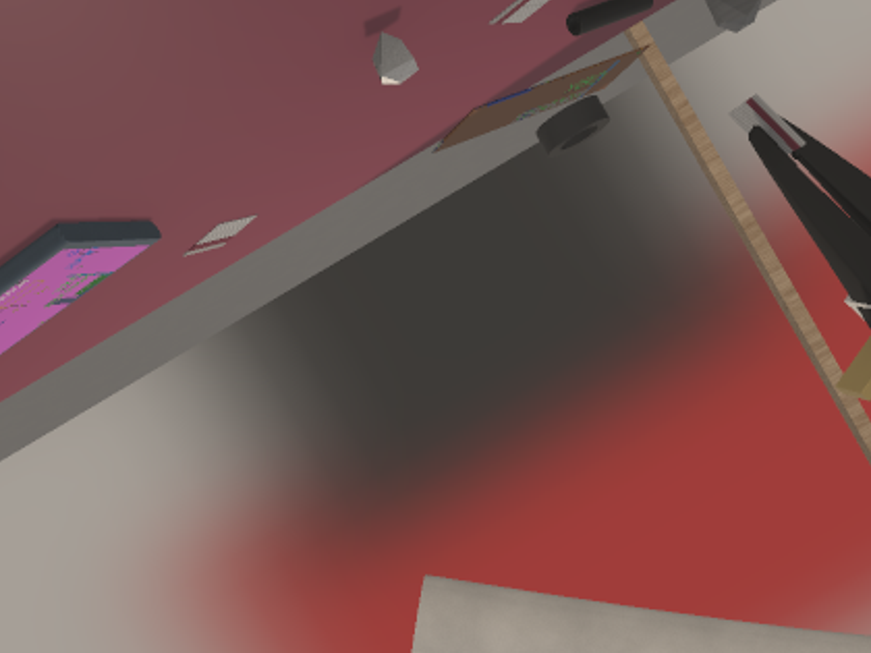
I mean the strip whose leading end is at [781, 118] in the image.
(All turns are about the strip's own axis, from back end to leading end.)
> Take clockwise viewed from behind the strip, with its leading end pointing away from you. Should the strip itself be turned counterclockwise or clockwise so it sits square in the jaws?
clockwise
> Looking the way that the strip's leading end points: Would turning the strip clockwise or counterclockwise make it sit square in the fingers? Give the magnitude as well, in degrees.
6 deg clockwise
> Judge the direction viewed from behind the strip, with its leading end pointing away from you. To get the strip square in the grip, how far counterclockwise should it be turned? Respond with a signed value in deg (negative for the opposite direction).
-6
